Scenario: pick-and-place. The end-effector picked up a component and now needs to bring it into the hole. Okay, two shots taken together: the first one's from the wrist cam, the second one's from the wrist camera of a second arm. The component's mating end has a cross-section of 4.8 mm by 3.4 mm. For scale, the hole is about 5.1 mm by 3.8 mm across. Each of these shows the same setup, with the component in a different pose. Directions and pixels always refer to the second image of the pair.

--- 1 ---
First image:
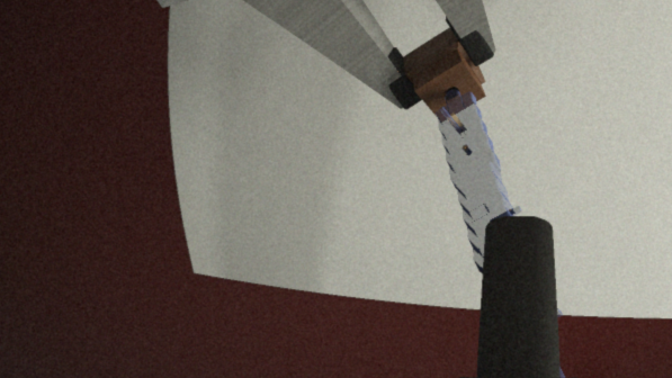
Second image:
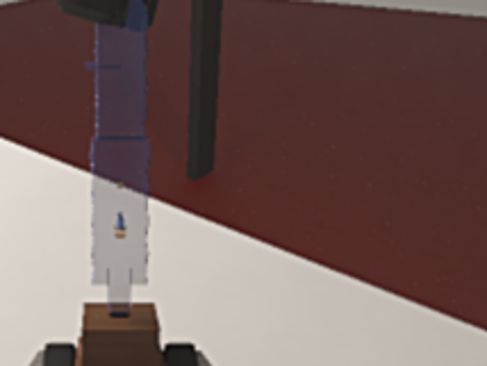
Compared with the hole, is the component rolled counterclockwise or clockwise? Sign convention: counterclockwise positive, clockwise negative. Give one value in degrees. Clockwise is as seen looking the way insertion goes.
0

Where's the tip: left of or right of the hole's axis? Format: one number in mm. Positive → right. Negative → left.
-0.2

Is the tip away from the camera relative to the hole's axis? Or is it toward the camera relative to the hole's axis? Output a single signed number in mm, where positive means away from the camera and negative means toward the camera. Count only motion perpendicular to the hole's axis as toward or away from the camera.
0.0

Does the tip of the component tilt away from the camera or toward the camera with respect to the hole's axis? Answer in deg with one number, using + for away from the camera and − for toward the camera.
0

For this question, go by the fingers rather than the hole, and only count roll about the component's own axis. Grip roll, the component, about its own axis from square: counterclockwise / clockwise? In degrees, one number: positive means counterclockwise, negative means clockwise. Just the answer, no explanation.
25

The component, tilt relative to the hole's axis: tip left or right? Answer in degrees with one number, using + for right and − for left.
0
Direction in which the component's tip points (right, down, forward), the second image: [0.00, 0.97, 0.25]

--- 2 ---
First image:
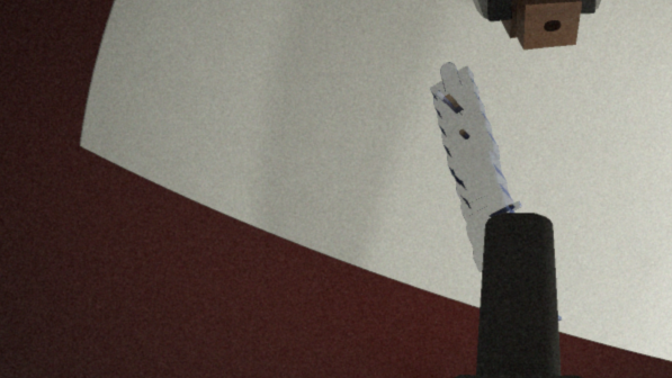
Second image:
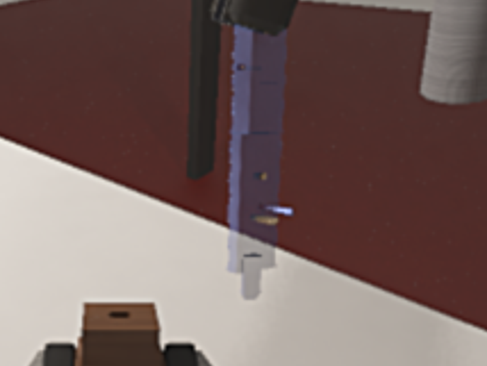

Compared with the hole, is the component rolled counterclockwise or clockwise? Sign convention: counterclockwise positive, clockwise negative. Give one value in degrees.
28

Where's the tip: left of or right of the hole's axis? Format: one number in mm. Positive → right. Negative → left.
28.9

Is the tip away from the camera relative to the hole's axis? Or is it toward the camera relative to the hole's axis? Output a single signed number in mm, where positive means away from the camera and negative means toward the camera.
13.6

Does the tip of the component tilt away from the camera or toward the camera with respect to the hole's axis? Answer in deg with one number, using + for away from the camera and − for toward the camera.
-2

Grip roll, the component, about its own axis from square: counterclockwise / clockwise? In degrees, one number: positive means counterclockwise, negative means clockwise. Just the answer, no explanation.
28

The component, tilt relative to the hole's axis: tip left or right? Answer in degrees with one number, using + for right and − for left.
1
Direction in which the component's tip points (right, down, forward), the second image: [0.02, 0.98, 0.21]

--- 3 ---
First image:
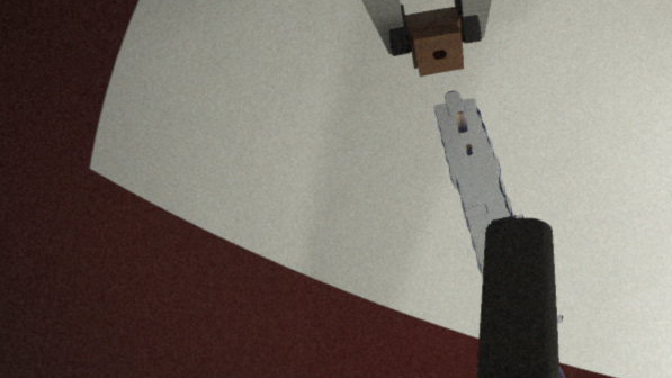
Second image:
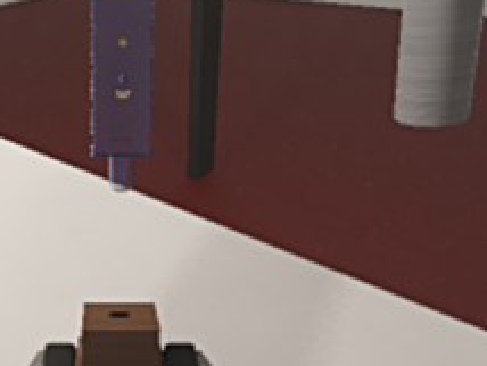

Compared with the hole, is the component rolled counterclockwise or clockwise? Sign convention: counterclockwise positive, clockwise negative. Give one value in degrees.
0

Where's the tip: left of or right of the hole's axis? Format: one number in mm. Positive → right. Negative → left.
0.0

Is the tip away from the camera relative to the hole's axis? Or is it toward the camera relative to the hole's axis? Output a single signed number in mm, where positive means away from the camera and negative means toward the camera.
0.0

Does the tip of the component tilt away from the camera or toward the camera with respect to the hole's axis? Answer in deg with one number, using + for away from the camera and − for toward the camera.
0

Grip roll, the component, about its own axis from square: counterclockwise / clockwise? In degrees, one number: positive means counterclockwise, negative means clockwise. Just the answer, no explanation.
0

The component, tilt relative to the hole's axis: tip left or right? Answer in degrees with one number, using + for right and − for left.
0
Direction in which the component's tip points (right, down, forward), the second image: [0.00, 0.97, 0.25]

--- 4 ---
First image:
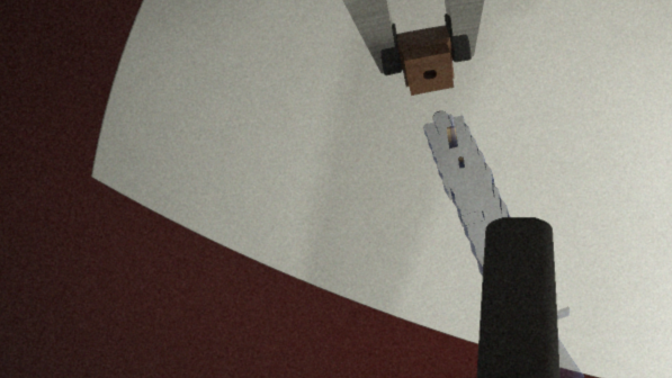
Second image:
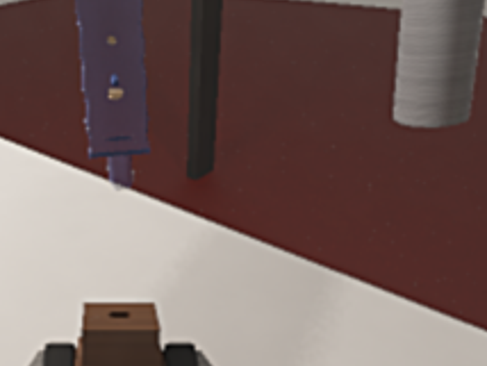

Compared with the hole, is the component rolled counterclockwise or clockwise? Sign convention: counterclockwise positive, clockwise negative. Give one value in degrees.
0

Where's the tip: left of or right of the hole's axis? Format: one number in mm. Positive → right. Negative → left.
0.2

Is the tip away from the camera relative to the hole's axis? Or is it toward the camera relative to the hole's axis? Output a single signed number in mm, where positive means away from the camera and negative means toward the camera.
-1.4

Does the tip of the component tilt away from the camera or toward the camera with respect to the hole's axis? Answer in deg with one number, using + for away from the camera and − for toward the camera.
6

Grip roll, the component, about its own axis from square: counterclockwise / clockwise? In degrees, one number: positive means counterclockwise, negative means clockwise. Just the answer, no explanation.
0

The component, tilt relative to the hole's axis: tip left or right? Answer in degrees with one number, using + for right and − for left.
4
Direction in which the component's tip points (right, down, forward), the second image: [0.08, 0.93, 0.35]
